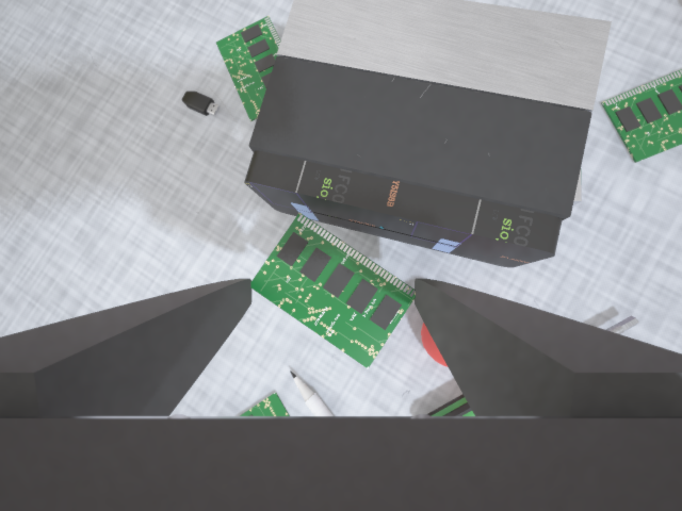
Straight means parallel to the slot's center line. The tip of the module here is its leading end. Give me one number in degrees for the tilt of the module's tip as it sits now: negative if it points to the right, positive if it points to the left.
-19.0°
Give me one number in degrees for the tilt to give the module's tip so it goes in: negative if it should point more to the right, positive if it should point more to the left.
+19.0°
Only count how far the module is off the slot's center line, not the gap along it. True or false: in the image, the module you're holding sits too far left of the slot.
True
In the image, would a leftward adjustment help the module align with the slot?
No
